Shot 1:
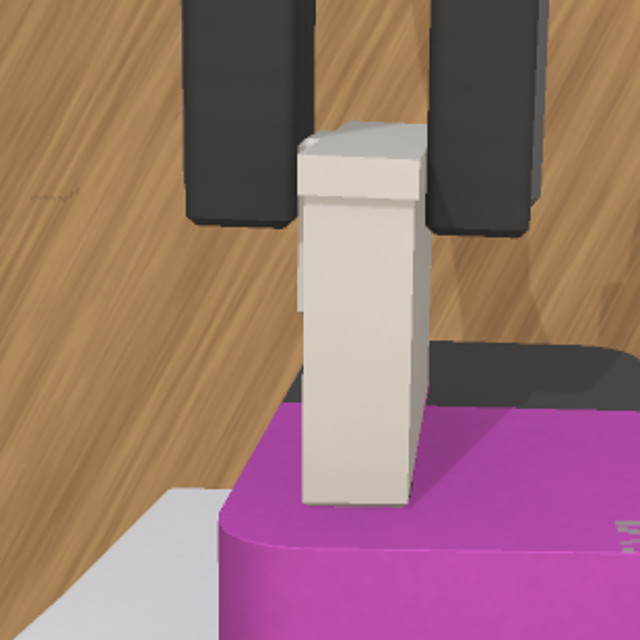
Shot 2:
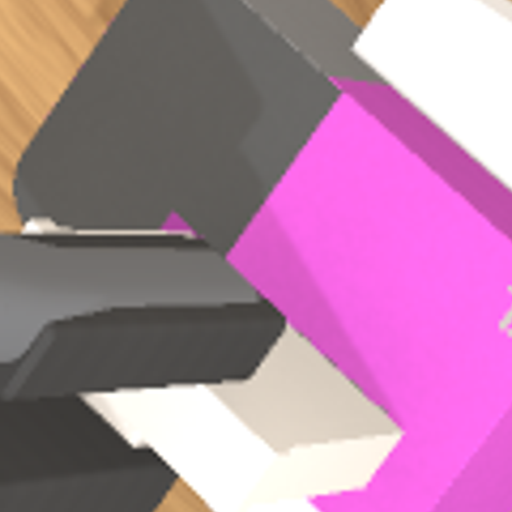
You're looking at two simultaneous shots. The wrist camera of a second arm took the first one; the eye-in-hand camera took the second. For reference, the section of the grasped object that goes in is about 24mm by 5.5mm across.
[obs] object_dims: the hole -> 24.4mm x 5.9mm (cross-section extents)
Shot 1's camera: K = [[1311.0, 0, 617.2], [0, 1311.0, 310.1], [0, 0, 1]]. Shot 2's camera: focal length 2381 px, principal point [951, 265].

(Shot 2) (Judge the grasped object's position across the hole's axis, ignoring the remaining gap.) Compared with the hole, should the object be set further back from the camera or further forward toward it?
Further back

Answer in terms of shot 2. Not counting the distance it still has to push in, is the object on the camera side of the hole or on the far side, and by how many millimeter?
On the camera side, 1.9 mm.

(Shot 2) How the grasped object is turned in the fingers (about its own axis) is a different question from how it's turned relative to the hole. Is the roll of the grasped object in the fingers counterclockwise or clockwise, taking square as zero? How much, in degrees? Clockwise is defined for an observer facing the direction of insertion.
0°
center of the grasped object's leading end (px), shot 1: [374, 440]
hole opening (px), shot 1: [374, 431]
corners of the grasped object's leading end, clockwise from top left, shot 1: [349, 387], [427, 390], [407, 509], [302, 507]
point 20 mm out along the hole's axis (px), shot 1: [380, 115]
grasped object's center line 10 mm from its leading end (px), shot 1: [377, 281]
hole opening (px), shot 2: [257, 339]
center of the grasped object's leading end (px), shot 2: [278, 358]
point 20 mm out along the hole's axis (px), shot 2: [93, 348]
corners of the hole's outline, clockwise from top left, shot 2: [173, 211], [387, 413], [344, 471], [132, 269]
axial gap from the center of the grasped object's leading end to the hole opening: 0.2 mm
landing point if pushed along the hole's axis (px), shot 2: [279, 358]
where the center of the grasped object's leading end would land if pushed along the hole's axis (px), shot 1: [374, 442]

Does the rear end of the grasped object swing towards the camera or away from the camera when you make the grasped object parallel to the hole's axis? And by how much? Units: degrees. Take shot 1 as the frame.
0°
